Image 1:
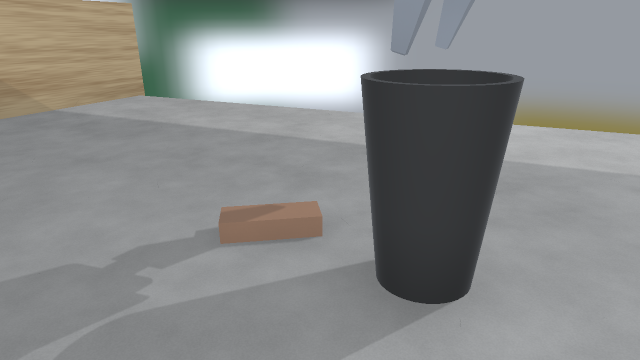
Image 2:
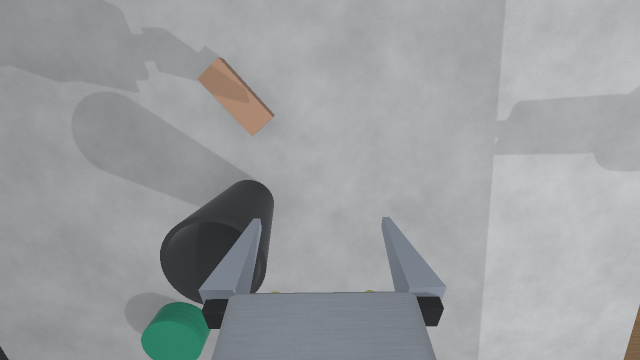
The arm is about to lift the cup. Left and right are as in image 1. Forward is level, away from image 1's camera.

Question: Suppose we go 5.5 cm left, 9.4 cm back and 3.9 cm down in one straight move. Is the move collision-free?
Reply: No.
